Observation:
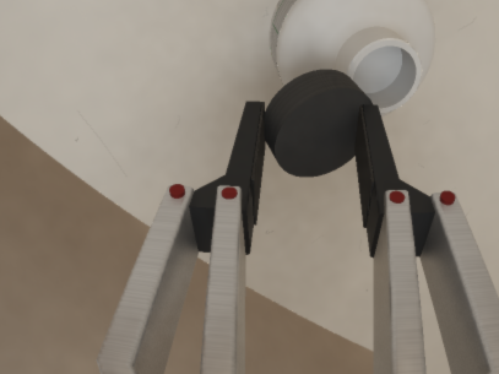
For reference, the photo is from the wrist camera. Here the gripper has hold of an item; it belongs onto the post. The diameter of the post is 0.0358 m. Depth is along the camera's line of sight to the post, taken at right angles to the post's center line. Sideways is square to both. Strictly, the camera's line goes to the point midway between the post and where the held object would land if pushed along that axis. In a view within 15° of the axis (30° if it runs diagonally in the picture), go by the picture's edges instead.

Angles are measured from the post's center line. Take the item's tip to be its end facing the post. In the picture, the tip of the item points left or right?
left
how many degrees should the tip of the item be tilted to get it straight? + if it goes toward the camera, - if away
-14°
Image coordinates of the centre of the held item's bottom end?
(312, 114)
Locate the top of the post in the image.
(385, 78)
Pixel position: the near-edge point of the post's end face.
(366, 48)
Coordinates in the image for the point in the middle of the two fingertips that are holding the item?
(311, 126)
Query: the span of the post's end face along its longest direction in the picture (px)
80
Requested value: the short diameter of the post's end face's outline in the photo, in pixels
66
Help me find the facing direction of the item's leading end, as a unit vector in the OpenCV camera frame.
[-0.40, -0.55, 0.74]
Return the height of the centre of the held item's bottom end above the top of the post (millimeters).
12.1
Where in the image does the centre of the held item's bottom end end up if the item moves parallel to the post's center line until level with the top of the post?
(304, 100)
